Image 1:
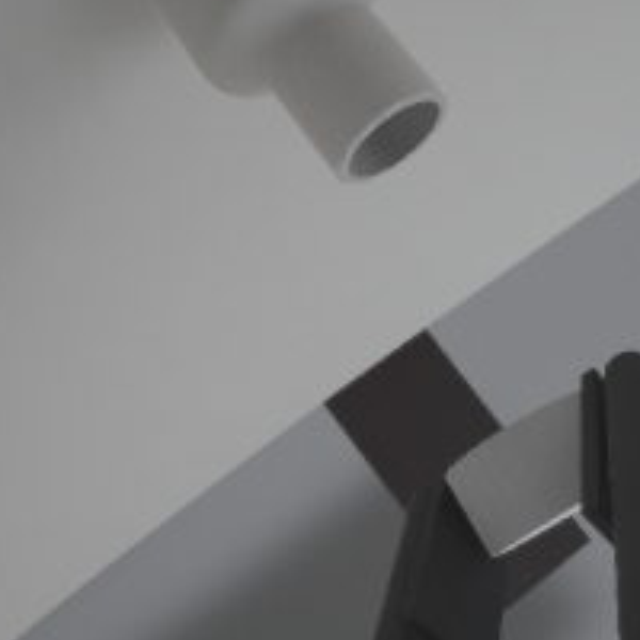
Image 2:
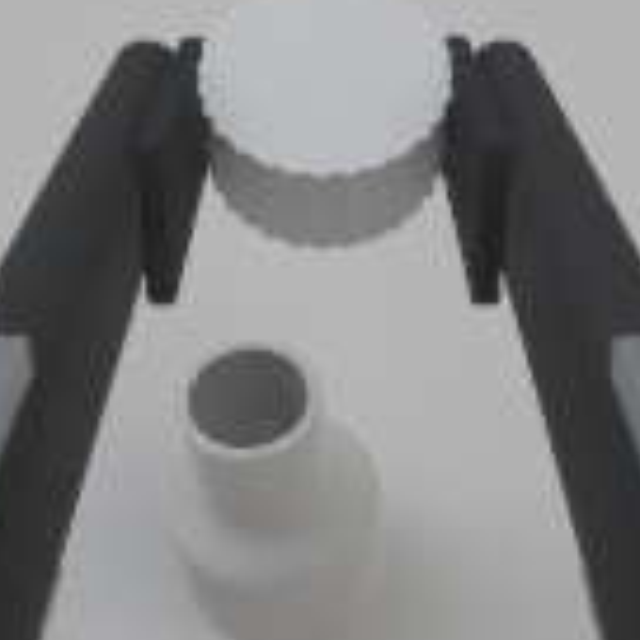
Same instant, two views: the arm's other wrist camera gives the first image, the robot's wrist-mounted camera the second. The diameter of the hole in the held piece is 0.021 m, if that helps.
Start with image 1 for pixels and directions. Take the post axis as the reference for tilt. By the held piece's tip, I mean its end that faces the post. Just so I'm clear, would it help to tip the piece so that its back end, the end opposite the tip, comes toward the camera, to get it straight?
No
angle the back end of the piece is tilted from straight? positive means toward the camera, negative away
+8°
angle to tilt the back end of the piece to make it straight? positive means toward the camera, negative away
-8°
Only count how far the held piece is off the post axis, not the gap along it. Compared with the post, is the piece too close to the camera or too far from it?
Too far
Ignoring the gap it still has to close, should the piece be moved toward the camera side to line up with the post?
Yes
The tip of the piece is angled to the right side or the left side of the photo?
It is angled to the right side.
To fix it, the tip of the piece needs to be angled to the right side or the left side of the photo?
It needs to be angled to the left side.
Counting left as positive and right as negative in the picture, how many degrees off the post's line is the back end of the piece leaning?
7°
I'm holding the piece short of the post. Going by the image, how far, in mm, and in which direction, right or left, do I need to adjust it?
11.5 mm, right
